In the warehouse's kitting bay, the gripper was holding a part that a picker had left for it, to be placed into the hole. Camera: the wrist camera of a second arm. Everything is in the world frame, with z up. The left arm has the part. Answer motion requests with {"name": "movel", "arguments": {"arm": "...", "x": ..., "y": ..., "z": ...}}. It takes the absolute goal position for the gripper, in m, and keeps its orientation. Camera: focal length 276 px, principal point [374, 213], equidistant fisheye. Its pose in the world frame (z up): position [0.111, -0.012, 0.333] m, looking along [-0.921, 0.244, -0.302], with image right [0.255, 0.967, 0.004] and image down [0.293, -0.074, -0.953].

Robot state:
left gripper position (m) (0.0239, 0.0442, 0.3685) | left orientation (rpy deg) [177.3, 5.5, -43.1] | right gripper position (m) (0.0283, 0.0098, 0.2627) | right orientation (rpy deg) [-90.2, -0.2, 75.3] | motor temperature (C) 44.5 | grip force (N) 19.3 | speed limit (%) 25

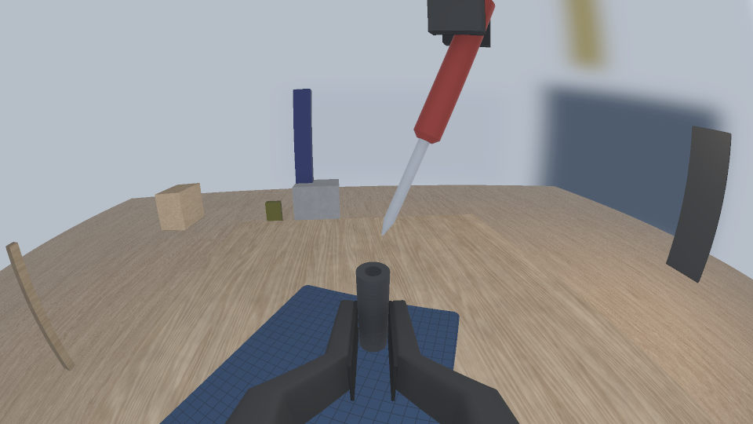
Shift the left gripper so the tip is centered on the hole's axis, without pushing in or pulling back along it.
{"name": "movel", "arguments": {"arm": "left", "x": 0.0319, "y": 0.0386, "z": 0.3675}}
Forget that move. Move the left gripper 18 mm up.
{"name": "movel", "arguments": {"arm": "left", "x": 0.0239, "y": 0.0442, "z": 0.3865}}
